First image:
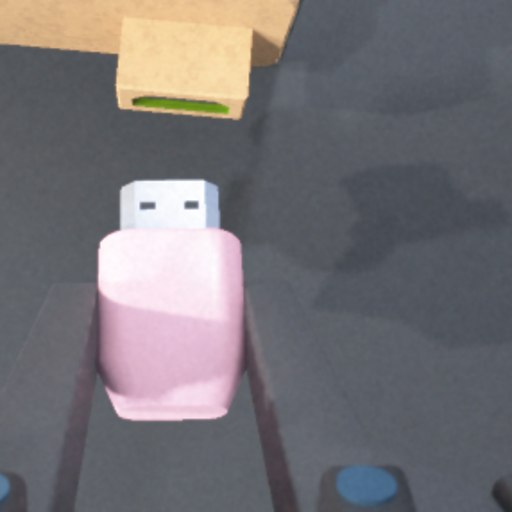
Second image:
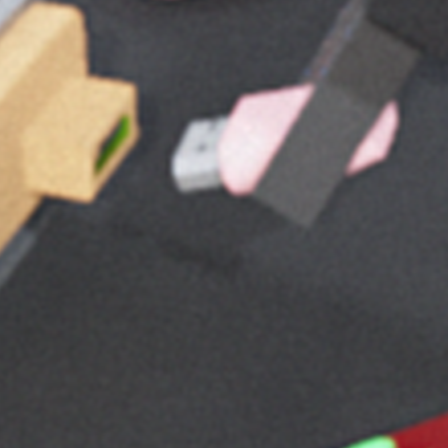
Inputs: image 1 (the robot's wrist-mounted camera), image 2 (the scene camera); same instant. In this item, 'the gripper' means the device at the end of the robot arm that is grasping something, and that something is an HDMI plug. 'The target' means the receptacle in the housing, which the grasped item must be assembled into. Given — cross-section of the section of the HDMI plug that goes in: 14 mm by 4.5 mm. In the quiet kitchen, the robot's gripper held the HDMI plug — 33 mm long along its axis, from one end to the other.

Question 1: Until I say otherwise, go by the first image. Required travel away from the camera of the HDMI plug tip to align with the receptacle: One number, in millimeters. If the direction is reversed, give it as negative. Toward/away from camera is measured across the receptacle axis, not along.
+0.5
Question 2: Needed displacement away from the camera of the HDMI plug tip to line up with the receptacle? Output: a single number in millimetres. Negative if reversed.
+0.5
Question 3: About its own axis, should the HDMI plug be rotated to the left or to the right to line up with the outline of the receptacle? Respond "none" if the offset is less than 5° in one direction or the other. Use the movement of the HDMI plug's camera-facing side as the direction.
none
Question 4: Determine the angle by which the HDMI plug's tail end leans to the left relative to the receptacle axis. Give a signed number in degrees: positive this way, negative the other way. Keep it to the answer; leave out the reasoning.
-5
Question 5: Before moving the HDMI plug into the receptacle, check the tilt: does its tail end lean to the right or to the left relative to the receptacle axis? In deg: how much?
5° right
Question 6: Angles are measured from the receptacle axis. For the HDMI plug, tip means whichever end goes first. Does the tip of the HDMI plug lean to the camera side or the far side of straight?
It leans to the far side, by 17°.
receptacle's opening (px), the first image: (180, 104)
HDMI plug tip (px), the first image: (169, 187)
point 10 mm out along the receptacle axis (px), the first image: (174, 168)
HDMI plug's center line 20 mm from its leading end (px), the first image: (171, 316)
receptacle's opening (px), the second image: (112, 142)
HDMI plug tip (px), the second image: (187, 154)
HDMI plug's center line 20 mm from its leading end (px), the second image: (304, 135)
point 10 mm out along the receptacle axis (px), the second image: (170, 152)
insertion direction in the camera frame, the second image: [-0.93, -0.09, 0.35]
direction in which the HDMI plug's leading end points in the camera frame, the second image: [-0.91, 0.22, 0.35]
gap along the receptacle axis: 13.1 mm
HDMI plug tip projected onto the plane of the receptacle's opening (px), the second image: (111, 141)
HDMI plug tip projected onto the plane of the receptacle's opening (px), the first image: (177, 102)
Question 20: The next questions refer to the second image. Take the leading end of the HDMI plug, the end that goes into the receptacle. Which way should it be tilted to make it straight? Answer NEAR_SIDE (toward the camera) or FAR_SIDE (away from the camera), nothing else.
NEAR_SIDE
